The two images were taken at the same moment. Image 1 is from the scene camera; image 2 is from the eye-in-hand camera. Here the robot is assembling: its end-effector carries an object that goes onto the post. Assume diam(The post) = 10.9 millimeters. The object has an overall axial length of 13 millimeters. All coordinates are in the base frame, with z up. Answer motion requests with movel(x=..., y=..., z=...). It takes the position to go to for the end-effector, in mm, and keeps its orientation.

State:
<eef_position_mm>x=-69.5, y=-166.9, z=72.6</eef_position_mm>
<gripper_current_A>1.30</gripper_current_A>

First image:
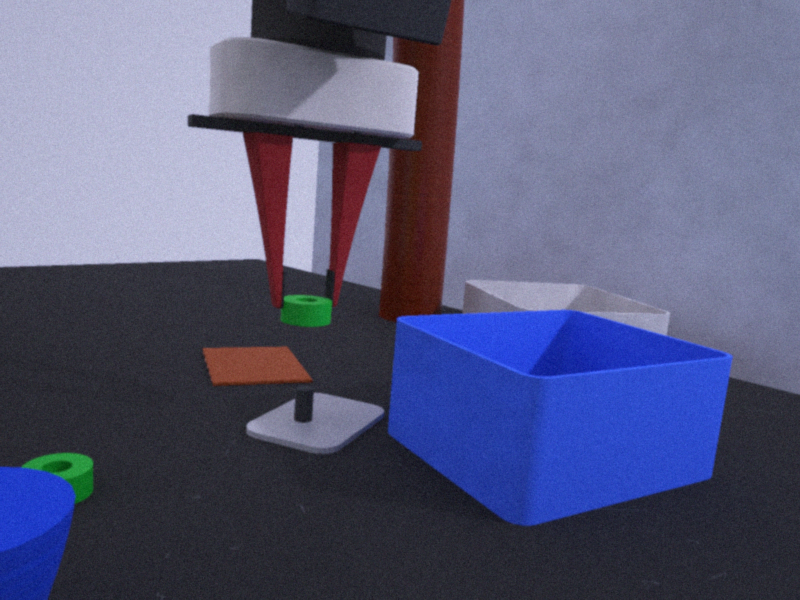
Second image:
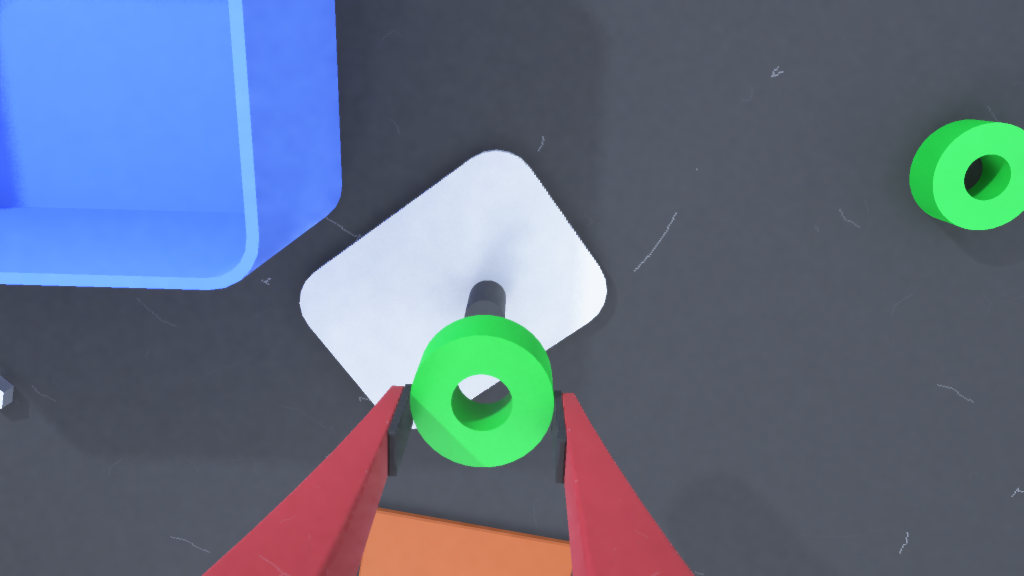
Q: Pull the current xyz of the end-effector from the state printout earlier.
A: x=-69.5, y=-166.9, z=72.6

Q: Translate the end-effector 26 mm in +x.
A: movel(x=-43.5, y=-166.9, z=72.6)
